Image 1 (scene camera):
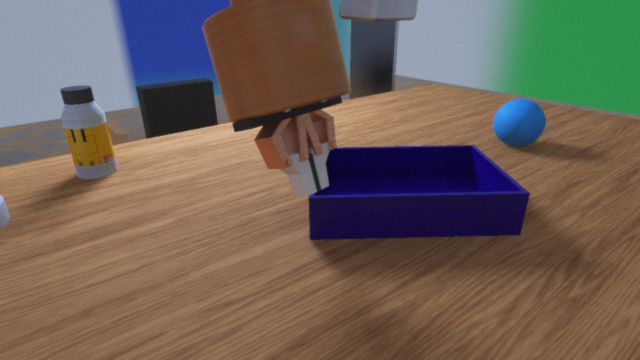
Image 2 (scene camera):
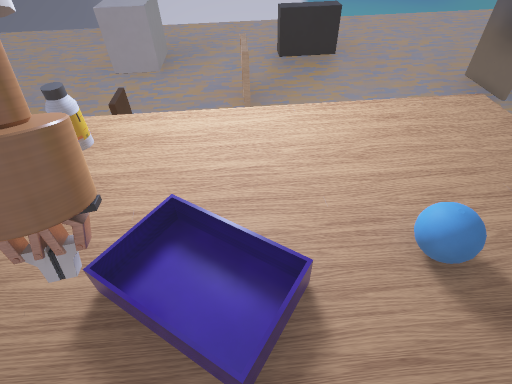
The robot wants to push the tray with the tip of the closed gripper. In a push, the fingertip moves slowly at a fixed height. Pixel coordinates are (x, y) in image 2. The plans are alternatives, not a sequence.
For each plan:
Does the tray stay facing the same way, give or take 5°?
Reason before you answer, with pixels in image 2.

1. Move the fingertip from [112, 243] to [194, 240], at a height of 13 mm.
Center of mass: [202, 280]
Looking along the push, its line passes 47 mm left of the center of mass.
Pushing on the left turns it clockwise.
Answer: No.

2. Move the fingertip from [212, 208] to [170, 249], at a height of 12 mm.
Center of mass: [202, 280]
Looking along the push, its line passes 50 mm right of the center of mass.
Pushing on the right turns it counterclockwise.
Answer: No.

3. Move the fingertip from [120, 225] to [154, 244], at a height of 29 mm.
Center of mass: [202, 280]
The line of the push goes through the center of mass.
That leaves almost no lever to turn it.
Answer: Yes.
